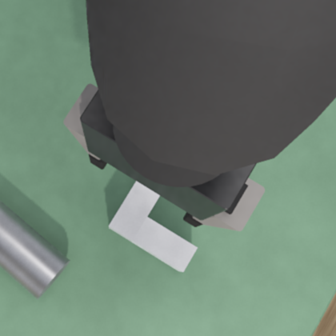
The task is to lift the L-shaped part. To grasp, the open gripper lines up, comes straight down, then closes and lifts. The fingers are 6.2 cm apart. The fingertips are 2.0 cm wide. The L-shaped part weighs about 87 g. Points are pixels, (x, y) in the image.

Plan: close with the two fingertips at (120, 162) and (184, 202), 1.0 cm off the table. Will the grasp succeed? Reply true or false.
true
